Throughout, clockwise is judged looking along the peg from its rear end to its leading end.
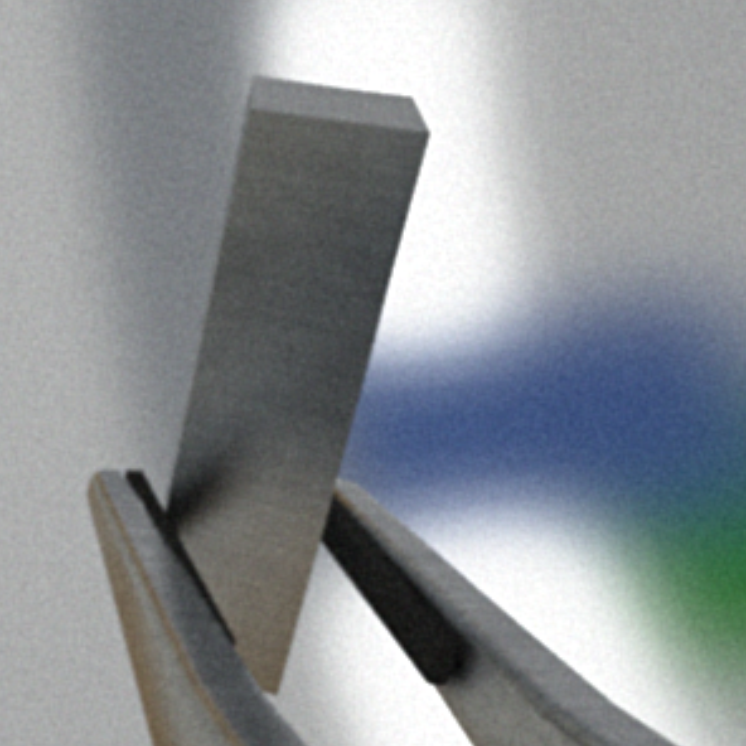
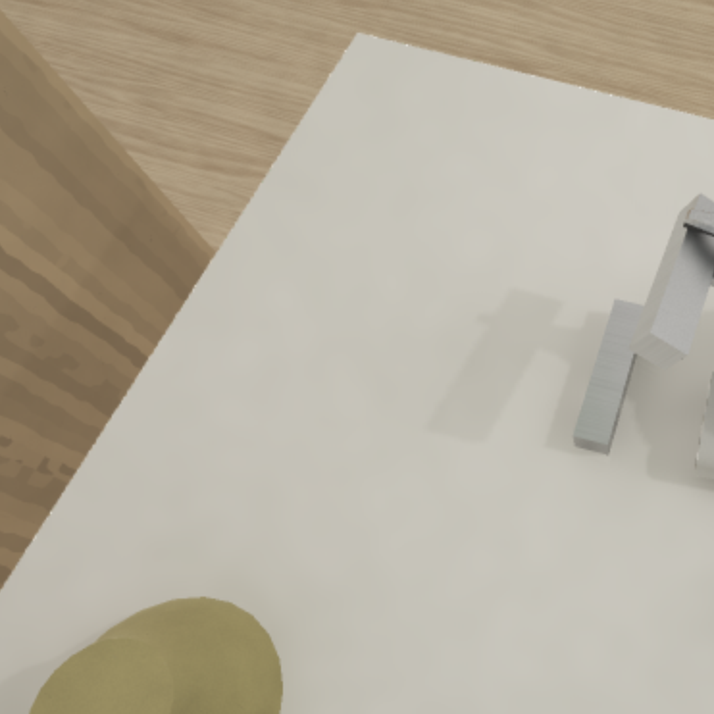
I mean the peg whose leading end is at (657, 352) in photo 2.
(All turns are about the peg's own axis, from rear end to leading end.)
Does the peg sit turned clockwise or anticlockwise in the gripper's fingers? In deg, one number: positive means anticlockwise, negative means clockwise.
24

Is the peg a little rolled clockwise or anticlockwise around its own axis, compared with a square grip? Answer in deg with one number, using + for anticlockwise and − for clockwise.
24
